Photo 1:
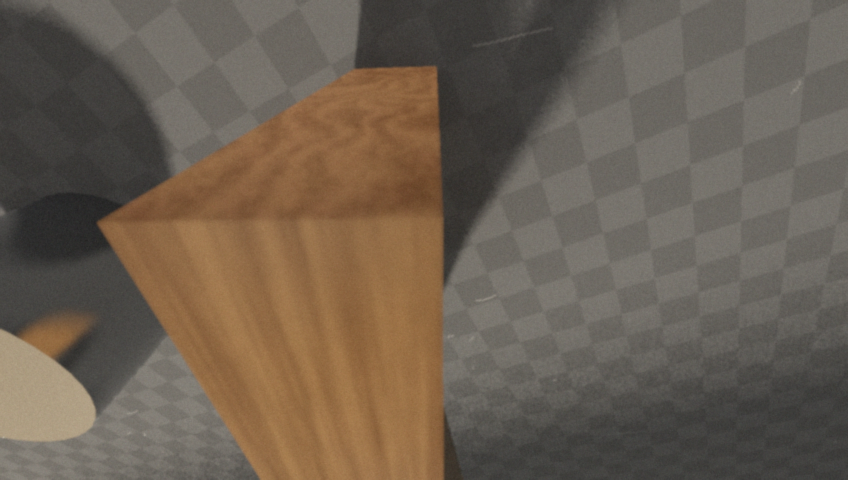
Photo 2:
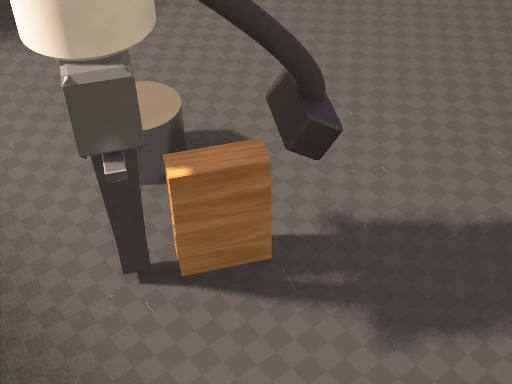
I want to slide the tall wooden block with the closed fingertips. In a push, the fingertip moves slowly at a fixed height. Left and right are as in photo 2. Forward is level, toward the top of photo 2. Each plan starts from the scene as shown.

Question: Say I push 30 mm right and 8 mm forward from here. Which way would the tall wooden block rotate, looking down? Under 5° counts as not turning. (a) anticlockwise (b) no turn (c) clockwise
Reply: b

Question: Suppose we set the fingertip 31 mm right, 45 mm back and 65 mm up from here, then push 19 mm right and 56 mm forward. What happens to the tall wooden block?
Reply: It starts to tip over.

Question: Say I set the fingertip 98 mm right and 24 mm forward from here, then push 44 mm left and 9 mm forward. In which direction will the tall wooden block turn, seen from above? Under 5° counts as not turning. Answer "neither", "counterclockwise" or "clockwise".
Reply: counterclockwise

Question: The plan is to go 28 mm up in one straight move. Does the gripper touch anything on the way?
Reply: No
